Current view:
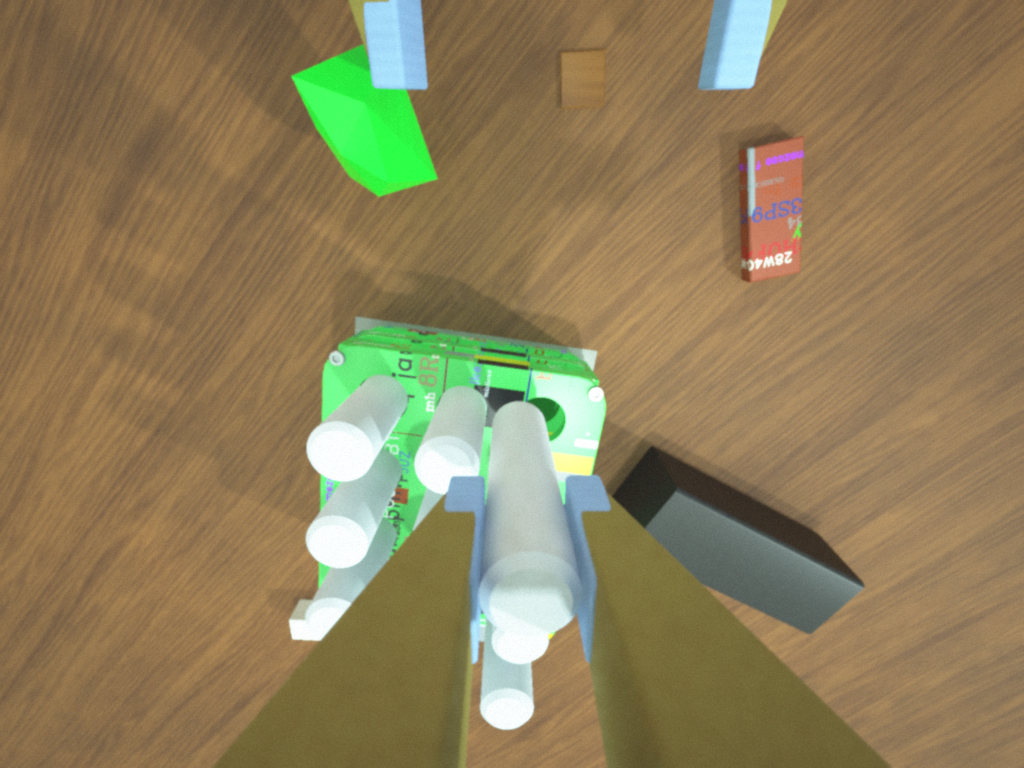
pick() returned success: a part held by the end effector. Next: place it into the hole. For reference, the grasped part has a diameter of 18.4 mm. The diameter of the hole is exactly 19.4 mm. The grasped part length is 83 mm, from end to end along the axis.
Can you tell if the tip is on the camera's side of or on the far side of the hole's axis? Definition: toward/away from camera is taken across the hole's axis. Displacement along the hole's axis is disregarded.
Camera's side
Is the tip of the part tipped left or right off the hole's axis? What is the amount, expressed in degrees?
0°
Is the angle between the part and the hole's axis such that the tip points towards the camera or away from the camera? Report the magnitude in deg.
1° away
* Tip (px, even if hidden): (518, 424)
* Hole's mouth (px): (540, 420)
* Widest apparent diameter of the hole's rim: 51 px
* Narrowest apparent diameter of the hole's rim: 47 px
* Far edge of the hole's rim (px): (543, 443)
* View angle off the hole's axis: 22°
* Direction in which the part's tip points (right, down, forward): [-0.01, -0.30, 0.95]
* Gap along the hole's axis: 14.3 mm
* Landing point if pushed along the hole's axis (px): (517, 410)
